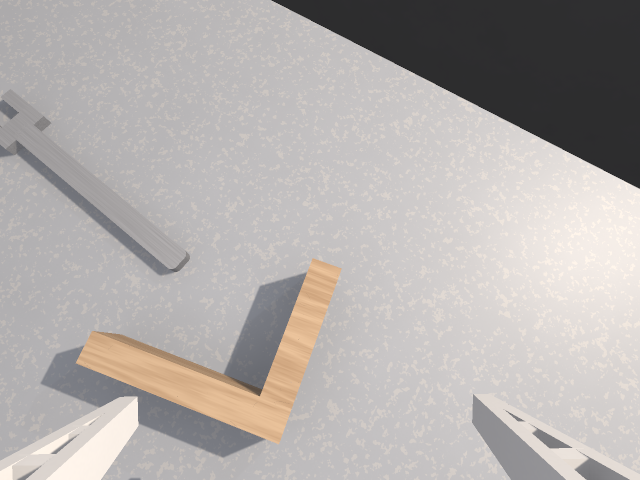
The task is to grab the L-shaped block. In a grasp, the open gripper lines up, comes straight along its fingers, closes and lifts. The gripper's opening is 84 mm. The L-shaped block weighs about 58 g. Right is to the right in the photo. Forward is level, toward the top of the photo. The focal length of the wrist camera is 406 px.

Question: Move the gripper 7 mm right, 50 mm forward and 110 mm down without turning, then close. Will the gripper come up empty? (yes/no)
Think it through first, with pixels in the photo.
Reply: Open fingertips: [243, 285] and [397, 285]
Their height above the table: 21 mm
Way in: clear.
The fingers overlap it by 14 mm from their tips.
Width at the pads: 22 mm
Once gripped, the pads press on it head-on.
Weight: about 58 g
Center of mass: [238, 361]
The pads can hold that.
Answer: no
